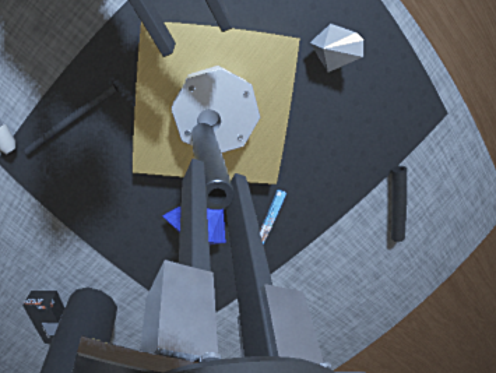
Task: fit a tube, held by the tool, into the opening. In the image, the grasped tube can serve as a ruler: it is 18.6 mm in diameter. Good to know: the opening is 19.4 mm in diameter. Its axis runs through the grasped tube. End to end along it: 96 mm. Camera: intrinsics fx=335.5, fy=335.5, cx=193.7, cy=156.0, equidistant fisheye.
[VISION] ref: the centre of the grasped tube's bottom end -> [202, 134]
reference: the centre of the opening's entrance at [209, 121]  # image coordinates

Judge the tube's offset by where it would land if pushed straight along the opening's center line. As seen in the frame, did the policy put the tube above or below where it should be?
Below
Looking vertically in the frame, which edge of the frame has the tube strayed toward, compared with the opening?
The bottom edge
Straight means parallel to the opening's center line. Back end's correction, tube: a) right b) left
b
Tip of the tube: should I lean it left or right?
Right.
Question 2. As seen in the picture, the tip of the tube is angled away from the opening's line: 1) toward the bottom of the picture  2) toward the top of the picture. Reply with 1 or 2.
2
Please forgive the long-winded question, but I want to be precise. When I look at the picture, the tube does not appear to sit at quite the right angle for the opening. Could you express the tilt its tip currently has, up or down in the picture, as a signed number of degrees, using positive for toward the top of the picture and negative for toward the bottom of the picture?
+4°
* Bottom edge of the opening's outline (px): [208, 132]
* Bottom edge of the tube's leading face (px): [202, 145]
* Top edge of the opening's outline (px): [209, 109]
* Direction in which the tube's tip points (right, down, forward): [-0.06, -0.40, 0.92]
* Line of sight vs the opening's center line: 13°
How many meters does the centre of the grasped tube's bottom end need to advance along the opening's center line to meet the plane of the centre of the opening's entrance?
Hard to tell when looking along the axis: about 0.0000 to 0.0260 m. A look from the side would help.
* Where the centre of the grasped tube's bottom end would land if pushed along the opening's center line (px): [202, 132]
